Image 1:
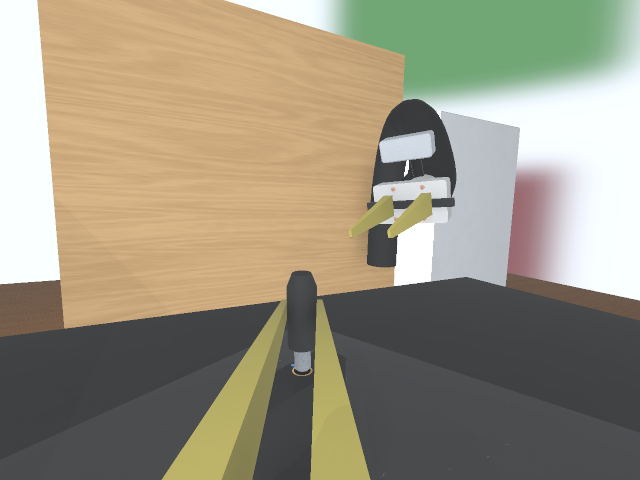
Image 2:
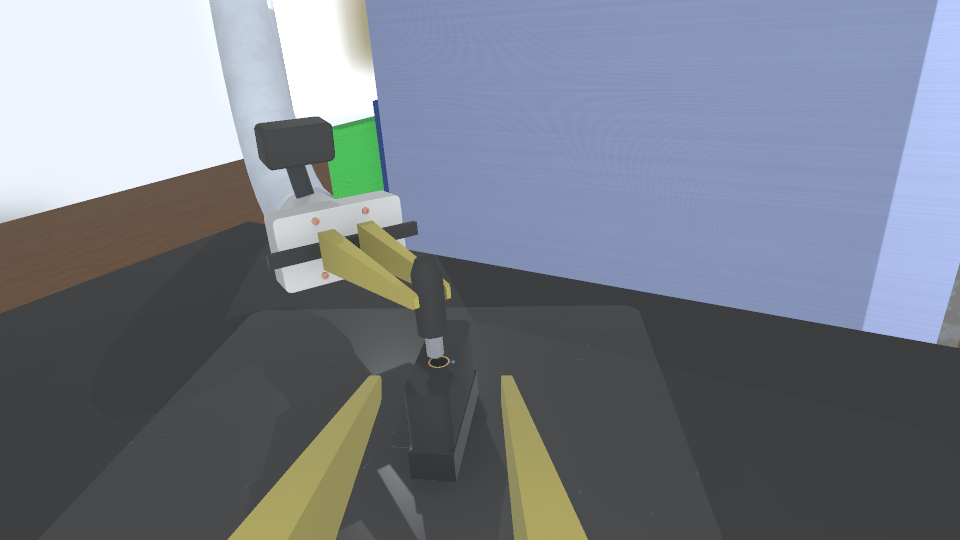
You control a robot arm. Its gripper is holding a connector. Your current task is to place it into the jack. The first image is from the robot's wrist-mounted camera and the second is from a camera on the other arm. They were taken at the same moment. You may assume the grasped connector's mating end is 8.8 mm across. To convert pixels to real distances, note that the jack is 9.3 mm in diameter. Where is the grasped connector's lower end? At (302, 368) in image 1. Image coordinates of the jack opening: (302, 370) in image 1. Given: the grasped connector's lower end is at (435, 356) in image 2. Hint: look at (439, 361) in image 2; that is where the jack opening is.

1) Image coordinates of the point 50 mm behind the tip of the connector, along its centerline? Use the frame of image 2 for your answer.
(425, 264)
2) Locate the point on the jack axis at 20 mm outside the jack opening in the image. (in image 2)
(435, 327)
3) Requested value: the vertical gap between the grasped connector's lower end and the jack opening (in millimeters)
2.3 mm
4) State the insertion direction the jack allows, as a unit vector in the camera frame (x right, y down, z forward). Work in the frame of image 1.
[-0.02, 0.99, 0.11]
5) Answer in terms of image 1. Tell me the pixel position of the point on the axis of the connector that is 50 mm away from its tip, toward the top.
(301, 279)
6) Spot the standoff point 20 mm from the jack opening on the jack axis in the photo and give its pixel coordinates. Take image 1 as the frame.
(302, 335)
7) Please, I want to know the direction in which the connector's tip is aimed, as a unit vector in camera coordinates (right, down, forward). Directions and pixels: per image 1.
[0.00, 0.99, 0.17]
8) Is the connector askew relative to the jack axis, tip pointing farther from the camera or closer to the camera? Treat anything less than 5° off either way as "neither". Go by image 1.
neither
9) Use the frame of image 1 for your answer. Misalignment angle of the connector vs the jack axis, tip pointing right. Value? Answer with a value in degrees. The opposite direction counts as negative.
1
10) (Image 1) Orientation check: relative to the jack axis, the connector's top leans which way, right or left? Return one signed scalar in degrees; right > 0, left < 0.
-1
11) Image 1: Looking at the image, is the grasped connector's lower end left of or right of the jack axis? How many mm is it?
Right, 0.2 mm
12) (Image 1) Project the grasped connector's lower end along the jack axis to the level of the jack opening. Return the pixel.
(302, 372)
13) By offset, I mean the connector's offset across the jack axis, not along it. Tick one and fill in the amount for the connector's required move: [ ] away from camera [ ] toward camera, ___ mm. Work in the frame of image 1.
Away from camera, 2.4 mm
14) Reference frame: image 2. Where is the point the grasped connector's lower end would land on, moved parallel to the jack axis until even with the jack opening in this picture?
(436, 360)
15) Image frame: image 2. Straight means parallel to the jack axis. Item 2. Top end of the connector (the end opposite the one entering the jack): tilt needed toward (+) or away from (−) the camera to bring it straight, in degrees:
3°
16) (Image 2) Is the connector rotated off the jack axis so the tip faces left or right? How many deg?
0°
